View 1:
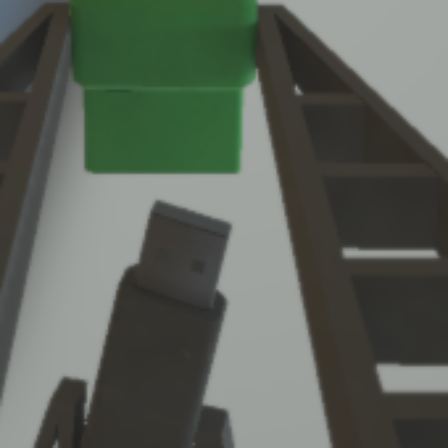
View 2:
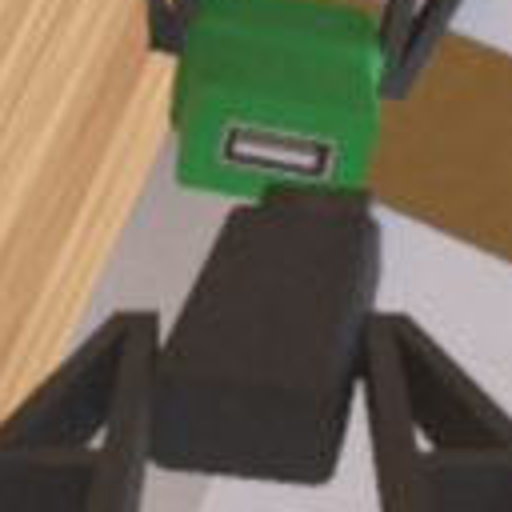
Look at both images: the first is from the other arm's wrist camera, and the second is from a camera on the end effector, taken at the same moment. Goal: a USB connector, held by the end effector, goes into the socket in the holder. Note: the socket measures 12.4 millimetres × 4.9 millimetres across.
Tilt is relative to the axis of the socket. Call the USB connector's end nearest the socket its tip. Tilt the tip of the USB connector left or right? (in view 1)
Left
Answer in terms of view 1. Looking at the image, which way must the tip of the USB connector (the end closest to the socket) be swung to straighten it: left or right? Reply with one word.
left
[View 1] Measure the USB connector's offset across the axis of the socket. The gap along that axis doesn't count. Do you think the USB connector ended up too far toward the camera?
Yes
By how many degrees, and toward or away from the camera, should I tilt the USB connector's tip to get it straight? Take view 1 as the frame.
9 degrees, toward the camera.
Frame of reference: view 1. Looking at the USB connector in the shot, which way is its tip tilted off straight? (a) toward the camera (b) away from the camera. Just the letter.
b
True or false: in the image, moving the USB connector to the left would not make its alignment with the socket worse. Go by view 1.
True
